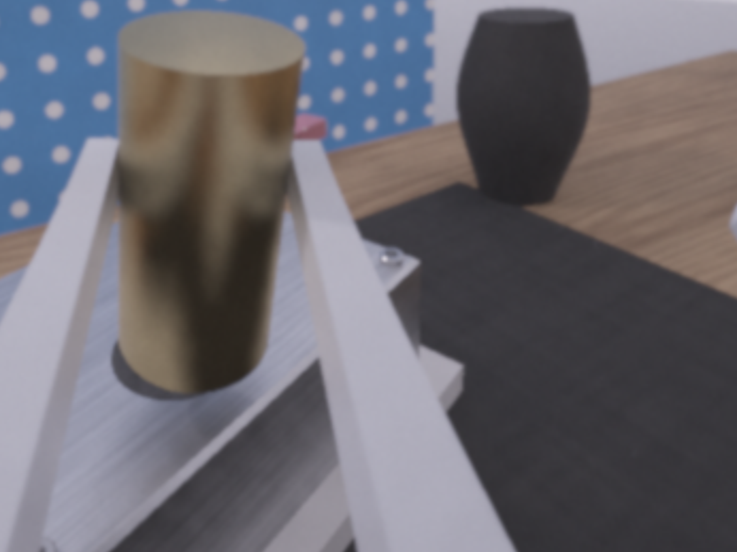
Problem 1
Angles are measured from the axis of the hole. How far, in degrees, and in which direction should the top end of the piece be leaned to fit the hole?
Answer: 7° to the left
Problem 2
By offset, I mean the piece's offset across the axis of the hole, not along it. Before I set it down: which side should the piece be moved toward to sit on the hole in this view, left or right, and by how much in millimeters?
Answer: Left, 3 millimeters
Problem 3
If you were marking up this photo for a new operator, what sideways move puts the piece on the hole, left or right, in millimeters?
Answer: Left, 3 mm
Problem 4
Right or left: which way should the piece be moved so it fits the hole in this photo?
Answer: left
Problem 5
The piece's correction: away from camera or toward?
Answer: Away from the camera.
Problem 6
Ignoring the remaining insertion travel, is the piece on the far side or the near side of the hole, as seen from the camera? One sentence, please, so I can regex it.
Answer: It is on the near side.
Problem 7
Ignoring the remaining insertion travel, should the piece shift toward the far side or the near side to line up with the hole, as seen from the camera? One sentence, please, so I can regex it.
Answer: It should shift toward the far side.
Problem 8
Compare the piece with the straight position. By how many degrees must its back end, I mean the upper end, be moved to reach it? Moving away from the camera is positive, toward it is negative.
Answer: +9°
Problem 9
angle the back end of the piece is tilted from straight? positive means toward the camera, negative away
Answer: +9°
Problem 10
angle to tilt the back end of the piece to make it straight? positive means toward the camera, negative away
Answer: -9°
